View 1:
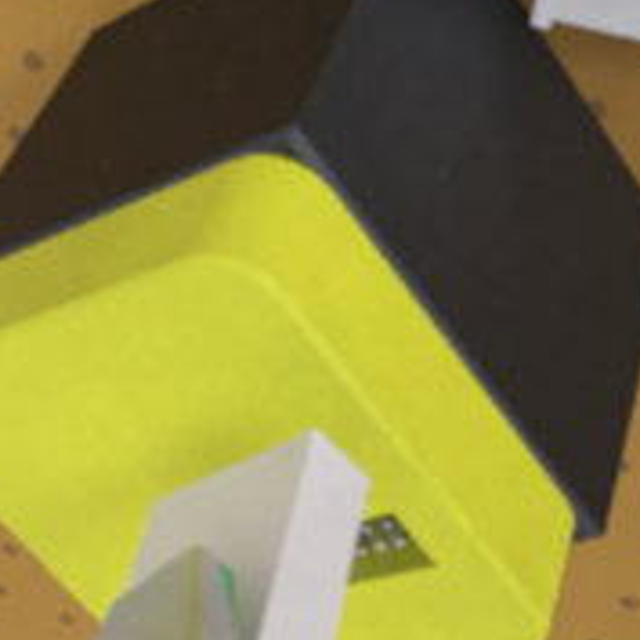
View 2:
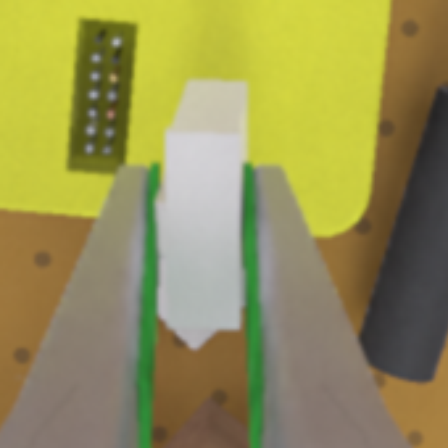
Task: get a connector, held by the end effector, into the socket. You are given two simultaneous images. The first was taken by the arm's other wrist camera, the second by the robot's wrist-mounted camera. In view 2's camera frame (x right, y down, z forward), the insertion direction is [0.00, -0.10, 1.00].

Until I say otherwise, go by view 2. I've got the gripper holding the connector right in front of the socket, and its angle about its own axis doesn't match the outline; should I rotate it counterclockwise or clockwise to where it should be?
Rotate it 5° clockwise.
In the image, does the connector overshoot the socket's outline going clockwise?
No.
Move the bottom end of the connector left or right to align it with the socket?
Left
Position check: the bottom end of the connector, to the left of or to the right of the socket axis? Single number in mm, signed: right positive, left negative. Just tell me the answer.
15.5
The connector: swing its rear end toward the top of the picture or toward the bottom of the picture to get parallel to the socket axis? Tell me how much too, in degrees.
4° up
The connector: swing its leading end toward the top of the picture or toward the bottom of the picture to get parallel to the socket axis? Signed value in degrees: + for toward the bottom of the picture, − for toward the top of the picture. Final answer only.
4
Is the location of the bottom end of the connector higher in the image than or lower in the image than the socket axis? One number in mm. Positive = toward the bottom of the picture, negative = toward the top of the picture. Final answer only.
6.8
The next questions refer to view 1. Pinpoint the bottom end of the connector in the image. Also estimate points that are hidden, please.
(259, 488)
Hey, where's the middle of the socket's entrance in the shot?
(329, 559)
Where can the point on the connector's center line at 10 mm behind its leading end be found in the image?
(234, 573)
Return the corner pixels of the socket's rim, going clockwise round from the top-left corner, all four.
(226, 552), (393, 511), (438, 566), (271, 602)
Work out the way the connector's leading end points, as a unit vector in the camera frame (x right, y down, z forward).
[0.22, -0.70, 0.68]
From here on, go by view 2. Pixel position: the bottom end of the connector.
(217, 157)
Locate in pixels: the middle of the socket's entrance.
(101, 97)
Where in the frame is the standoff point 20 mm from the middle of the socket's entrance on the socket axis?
(88, 126)
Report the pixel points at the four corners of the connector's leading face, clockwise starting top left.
(188, 80), (246, 80), (246, 233), (189, 232)
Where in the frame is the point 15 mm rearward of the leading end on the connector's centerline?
(210, 193)
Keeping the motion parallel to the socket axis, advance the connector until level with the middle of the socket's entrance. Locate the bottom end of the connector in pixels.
(217, 147)
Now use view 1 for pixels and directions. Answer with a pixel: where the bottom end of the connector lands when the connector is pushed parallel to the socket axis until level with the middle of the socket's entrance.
(279, 439)
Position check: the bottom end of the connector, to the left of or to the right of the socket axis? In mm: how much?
8.7 mm left
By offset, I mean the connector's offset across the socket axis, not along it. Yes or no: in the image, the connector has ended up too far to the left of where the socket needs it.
Yes
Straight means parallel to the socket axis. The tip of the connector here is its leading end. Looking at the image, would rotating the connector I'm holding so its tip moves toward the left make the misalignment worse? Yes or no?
Yes
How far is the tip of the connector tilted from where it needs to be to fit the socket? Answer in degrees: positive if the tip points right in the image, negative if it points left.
-5°
